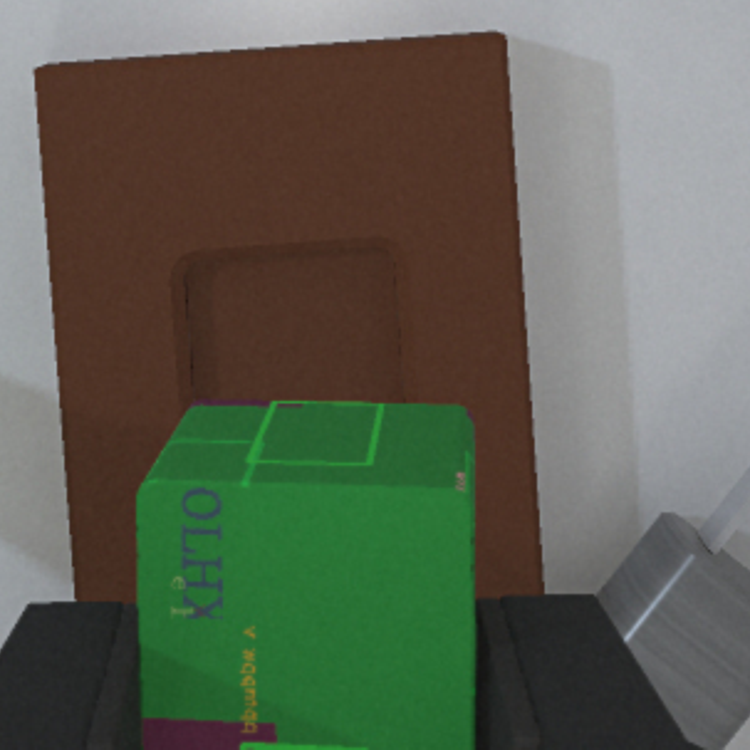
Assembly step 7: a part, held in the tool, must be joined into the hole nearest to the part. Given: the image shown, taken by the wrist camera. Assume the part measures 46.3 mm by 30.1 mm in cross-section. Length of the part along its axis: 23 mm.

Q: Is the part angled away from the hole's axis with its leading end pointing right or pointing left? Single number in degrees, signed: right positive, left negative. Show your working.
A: Leading end at (331, 619)
20 mm back along its center line: (309, 720)
If it were straight, that would be at (335, 717)
The difference has a component of 25.9 px left
At about 10.97 px/mm, that's 25.9 / 10.97 = 2.4 mm
Its back end leans asin(2.4 / 20) = 7° that way, so its leading end points right
Final answer: 7

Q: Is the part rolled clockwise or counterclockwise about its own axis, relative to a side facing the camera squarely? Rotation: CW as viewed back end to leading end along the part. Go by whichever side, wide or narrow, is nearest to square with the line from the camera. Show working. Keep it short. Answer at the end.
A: Across its leading end, its midline runs from (190, 613) to (476, 624)
Square to the camera, that would run from (193, 583) to (472, 655)
So it's rolled about 13° counterclockwise
Final answer: Counterclockwise

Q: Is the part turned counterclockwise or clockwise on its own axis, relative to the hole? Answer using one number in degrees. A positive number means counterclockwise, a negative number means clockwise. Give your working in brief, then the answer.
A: Across its leading end, its midline runs from (190, 613) to (476, 624)
Matched to the hole, that would run from (190, 622) to (475, 615)
So it's rolled about 3° clockwise
Final answer: -3

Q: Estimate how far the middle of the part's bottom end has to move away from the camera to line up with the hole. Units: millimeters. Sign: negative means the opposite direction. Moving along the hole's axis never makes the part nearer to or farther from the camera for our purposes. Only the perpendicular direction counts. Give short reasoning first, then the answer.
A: Leading end at (331, 619), hole at (299, 415)
Gap along the axis ≈ 64.8 mm
Pushed straight in, it lands at (323, 424)
Its miss has a component of 9.6 px away from the camera
Scale that way ≈ 6.66 px/mm
Offset = 9.6 / 6.66 = 1.4 mm
Final answer: -1.4
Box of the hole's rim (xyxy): [181, 248, 416, 582]
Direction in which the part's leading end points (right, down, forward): [0.11, -0.05, 0.99]
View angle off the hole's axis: 17°
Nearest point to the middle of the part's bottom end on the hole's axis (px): (297, 606)
